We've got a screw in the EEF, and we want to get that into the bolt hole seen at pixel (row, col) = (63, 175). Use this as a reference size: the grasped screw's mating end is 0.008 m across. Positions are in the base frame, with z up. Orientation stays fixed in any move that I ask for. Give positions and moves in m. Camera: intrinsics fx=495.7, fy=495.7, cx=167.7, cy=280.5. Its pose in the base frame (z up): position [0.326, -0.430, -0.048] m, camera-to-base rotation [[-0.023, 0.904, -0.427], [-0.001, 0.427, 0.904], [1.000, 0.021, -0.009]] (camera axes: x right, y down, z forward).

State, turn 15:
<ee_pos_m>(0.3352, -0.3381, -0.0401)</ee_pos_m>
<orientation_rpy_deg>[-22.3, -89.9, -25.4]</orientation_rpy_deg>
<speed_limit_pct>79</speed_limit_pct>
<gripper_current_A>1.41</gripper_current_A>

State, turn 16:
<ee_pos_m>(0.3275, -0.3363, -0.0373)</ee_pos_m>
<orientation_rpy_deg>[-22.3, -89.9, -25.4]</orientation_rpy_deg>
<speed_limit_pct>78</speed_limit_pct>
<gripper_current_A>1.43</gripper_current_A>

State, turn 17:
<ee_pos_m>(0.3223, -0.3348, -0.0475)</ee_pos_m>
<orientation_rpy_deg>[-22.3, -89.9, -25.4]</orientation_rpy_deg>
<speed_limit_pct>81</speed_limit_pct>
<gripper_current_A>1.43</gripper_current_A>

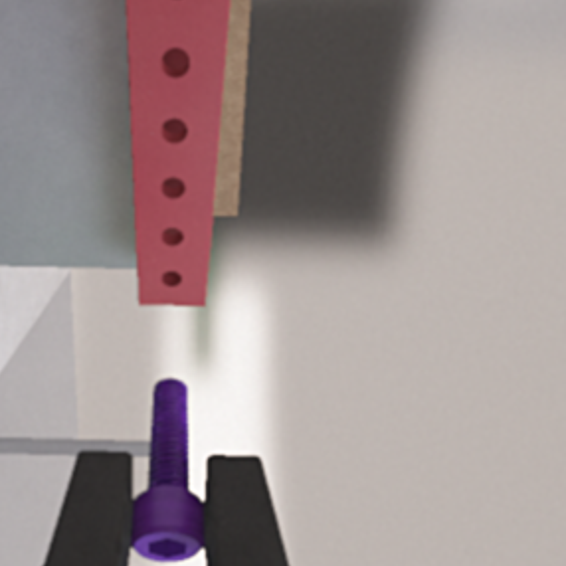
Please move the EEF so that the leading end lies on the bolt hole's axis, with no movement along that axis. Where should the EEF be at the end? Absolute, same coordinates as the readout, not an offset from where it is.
(0.3053, -0.3736, -0.0480)
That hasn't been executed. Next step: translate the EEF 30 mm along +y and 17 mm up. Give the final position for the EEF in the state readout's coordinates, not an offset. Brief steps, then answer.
Now at (0.3223, -0.3348, -0.0475)
Move by (0.0000, 0.0300, 0.0170)
x: 0.3223 + 0.0000 = 0.3223
y: -0.3348 + 0.0300 = -0.3048
z: -0.0475 + 0.0170 = -0.0305
So: (0.3223, -0.3048, -0.0305)
